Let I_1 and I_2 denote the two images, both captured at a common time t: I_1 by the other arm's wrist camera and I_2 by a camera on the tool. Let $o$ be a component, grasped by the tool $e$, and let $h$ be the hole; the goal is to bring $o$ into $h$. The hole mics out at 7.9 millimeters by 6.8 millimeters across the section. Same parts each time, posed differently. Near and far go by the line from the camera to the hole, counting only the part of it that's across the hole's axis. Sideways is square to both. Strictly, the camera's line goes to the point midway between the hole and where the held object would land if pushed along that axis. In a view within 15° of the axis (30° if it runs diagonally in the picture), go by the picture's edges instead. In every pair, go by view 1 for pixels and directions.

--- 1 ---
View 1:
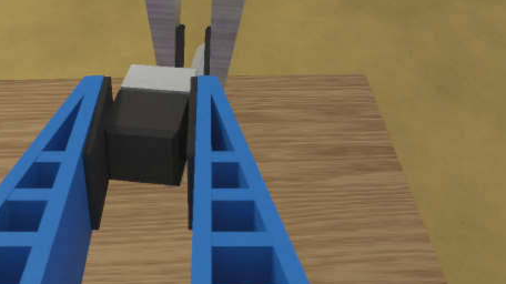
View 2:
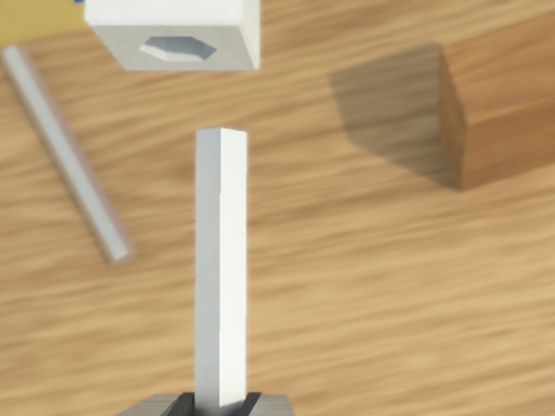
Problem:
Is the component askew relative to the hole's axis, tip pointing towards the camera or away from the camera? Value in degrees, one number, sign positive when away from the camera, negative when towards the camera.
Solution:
-1

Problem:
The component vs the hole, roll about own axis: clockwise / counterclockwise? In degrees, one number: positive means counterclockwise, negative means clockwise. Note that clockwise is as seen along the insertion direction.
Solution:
23

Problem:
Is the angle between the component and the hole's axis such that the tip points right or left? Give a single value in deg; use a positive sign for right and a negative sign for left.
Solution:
0

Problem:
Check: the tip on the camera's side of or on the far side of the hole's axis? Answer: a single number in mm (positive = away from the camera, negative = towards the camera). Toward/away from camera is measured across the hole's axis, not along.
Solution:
25.1

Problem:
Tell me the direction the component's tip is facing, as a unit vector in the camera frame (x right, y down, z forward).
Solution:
[-0.14, 0.46, -0.88]

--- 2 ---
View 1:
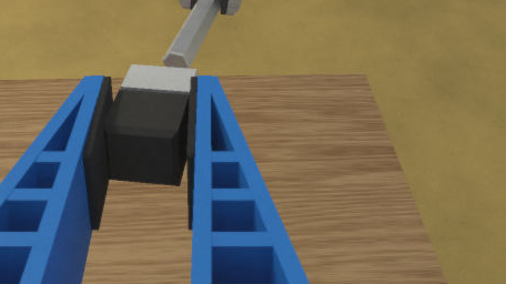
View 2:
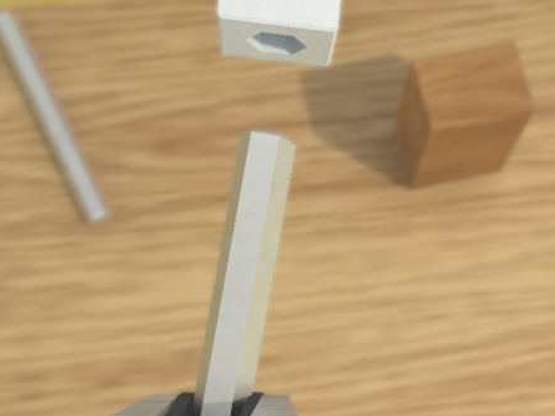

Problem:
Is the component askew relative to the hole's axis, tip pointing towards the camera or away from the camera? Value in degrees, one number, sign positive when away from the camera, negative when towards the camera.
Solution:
2

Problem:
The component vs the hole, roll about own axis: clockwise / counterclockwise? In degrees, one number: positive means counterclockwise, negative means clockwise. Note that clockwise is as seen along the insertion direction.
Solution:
7

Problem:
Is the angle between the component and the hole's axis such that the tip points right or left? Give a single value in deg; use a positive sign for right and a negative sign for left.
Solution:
-5

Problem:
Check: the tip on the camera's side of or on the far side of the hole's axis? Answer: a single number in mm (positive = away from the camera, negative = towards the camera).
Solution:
-0.1

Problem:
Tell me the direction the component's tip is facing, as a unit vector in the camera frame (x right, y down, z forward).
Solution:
[-0.23, 0.46, -0.86]

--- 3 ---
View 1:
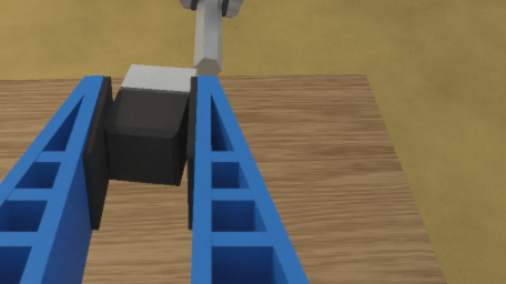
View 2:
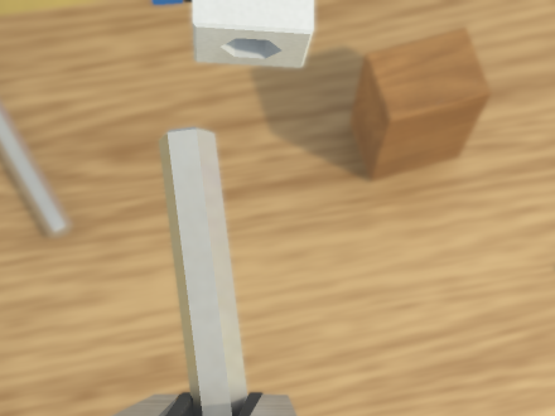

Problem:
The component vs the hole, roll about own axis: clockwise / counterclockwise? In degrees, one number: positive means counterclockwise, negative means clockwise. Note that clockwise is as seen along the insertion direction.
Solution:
10

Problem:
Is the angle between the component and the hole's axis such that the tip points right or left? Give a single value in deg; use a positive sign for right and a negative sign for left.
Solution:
7

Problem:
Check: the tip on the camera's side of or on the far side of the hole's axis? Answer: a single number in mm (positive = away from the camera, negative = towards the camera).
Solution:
-2.3

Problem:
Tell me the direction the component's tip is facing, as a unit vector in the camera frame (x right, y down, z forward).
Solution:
[-0.01, 0.48, -0.88]

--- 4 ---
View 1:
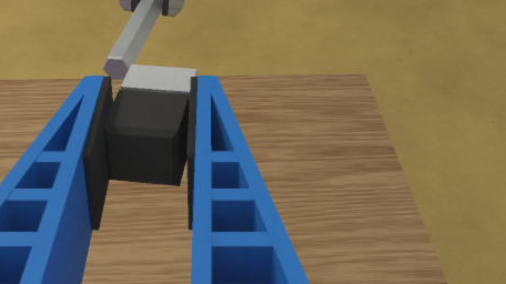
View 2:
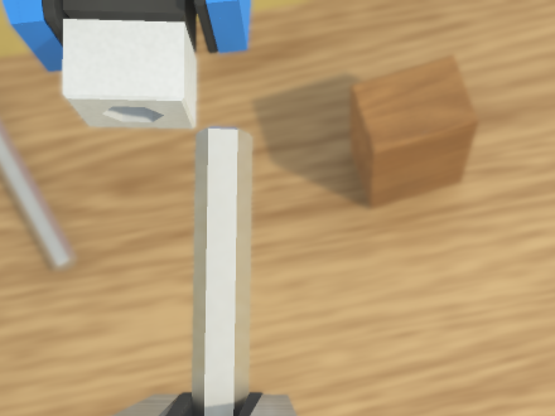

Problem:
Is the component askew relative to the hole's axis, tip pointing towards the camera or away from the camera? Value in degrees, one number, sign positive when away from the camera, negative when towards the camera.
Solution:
0

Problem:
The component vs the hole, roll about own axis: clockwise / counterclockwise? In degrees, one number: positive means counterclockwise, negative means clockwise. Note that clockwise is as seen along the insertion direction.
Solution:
-2

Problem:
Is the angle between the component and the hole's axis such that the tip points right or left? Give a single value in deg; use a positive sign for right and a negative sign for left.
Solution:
-1

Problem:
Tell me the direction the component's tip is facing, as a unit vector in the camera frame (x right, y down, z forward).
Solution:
[-0.15, 0.46, -0.87]

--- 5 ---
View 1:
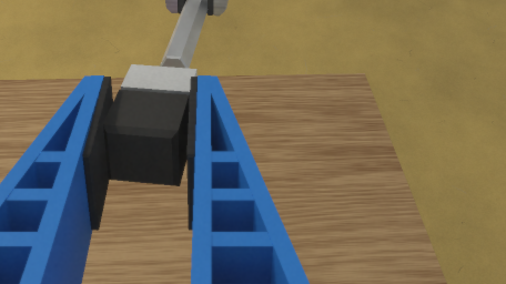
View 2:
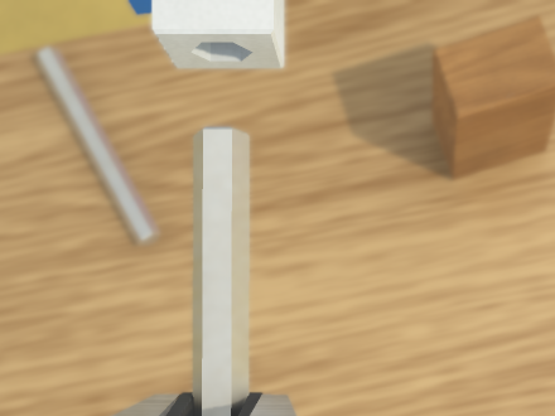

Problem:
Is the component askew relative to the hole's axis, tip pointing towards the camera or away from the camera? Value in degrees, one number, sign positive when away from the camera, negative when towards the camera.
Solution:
0

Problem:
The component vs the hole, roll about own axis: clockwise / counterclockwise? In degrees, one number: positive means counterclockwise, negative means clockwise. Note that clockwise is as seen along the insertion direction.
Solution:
0

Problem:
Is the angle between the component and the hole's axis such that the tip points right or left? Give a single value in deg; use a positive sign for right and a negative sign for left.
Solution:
0

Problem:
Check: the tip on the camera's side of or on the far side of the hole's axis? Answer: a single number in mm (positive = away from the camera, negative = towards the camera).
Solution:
0.0

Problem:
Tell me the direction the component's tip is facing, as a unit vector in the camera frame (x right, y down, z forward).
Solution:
[-0.14, 0.47, -0.87]

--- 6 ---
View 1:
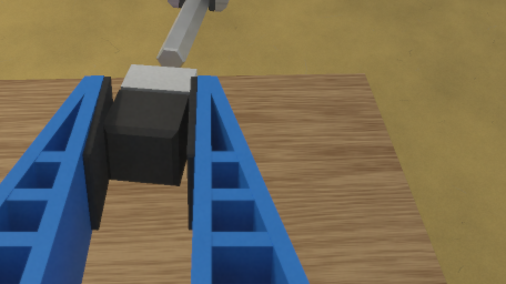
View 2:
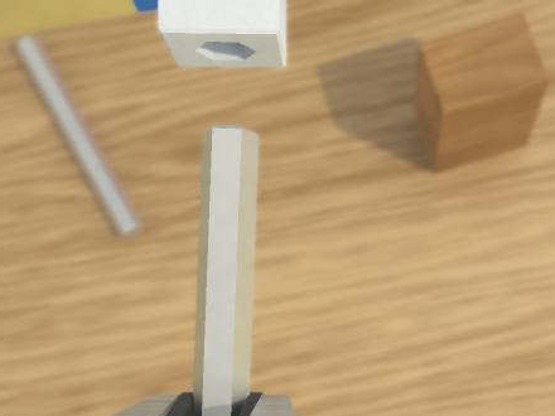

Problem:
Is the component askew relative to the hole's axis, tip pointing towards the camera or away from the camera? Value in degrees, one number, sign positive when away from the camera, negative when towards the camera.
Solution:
0

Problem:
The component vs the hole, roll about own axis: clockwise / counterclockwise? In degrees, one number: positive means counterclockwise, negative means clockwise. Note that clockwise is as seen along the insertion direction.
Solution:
2

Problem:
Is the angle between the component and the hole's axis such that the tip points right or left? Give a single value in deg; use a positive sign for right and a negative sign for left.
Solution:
-2

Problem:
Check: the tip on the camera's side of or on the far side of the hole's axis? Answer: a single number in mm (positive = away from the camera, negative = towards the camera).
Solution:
-1.4

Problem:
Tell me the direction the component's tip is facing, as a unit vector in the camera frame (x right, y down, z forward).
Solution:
[-0.17, 0.46, -0.87]
